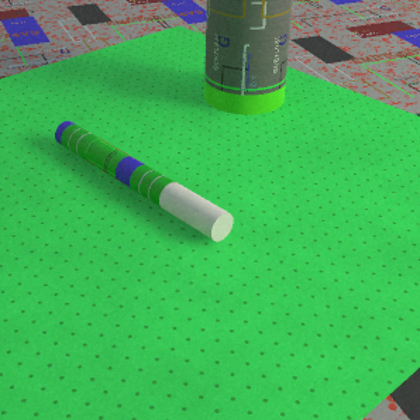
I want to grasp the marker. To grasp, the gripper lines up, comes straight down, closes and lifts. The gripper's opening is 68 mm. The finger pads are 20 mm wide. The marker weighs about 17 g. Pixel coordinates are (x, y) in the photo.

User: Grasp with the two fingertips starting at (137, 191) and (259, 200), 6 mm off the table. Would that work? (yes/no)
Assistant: no
